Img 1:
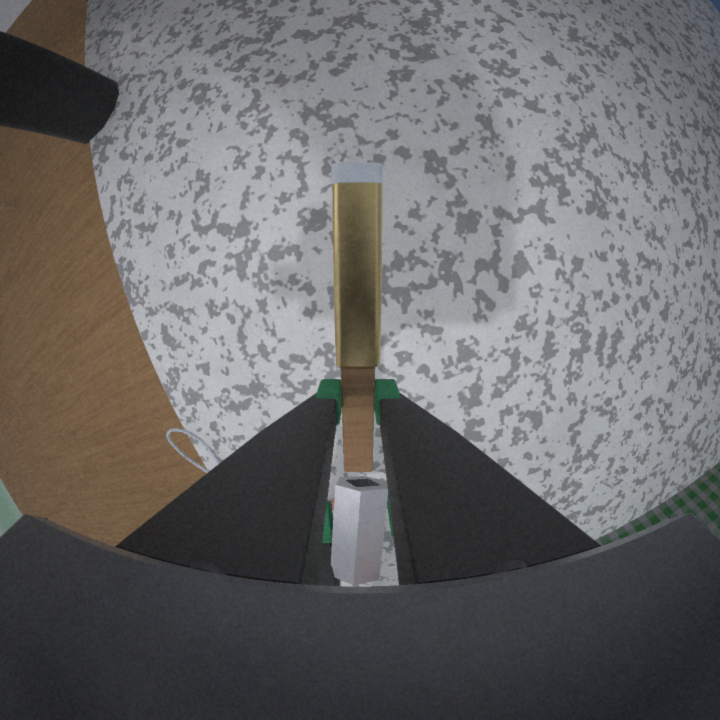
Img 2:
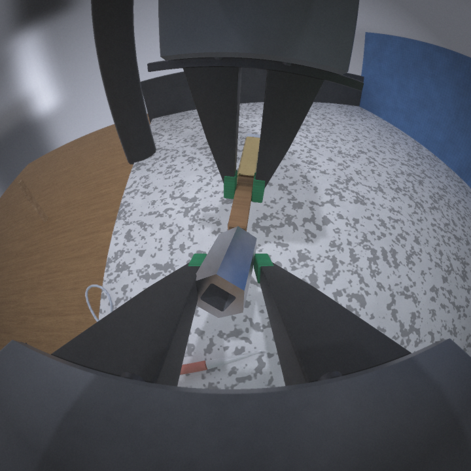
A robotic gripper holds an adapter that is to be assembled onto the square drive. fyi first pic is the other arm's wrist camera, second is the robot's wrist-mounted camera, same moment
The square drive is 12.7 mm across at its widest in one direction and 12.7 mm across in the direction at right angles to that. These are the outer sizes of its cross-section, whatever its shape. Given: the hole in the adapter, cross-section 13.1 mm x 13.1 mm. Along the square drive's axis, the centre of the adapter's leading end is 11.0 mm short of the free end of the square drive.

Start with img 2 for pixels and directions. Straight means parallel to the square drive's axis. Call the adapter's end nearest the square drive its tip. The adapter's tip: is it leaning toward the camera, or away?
away

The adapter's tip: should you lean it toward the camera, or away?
toward

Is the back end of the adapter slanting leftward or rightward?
It slants leftward.

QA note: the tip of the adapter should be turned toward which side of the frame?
Left

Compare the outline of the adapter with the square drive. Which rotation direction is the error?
Clockwise

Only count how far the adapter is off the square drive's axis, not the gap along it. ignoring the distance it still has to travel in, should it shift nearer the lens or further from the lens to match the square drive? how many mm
further from the lens, 1.1 mm
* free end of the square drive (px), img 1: [358, 464]
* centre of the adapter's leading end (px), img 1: [362, 482]
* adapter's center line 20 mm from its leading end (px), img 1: [359, 520]
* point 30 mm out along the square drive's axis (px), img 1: [358, 507]
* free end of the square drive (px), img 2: [236, 232]
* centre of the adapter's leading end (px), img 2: [237, 245]
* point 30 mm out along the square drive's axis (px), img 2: [229, 272]
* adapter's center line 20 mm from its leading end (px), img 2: [231, 262]
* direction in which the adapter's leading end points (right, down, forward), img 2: [0.20, -0.46, 0.86]
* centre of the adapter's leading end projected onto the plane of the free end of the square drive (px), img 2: [239, 231]
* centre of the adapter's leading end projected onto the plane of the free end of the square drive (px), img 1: [362, 465]
